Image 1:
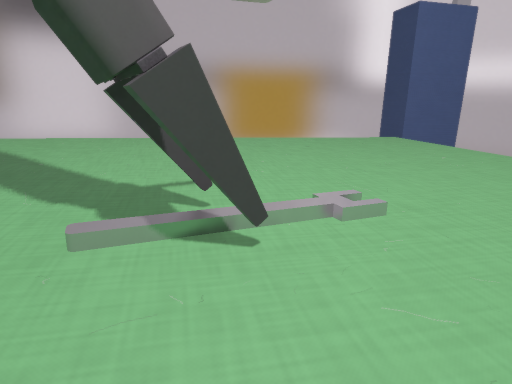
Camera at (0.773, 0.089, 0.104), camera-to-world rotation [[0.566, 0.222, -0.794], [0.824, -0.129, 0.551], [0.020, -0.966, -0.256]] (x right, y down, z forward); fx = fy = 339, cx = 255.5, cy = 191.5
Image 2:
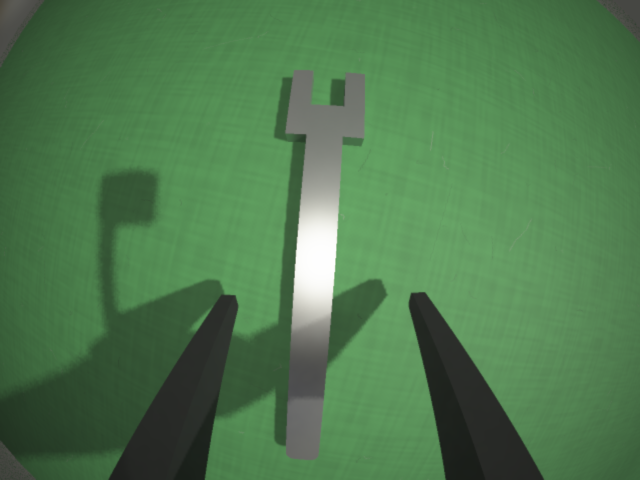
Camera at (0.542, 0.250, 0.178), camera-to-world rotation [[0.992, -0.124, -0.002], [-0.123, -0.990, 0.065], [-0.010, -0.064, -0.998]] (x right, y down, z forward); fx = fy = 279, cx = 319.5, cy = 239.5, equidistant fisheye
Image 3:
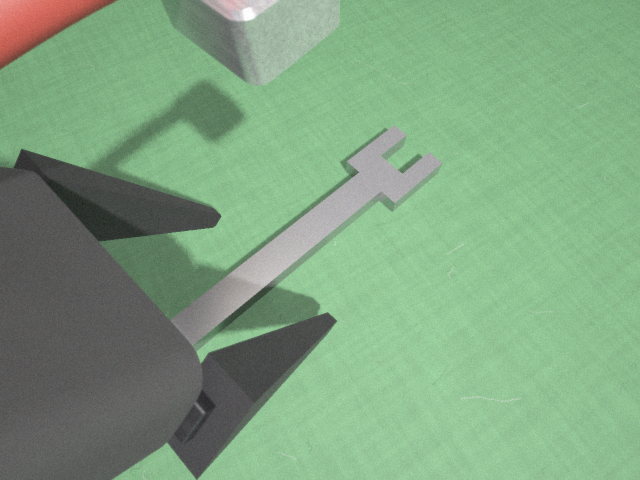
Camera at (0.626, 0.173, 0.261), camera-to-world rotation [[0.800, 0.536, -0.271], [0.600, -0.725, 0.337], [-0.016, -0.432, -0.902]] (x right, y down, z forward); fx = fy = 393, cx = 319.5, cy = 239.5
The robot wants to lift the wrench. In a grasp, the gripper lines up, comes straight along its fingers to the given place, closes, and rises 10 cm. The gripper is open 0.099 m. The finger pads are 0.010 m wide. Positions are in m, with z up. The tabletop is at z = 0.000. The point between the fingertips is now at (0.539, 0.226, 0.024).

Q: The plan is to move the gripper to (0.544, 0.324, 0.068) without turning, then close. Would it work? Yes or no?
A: No

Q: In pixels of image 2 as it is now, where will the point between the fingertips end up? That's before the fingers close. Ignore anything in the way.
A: (307, 93)
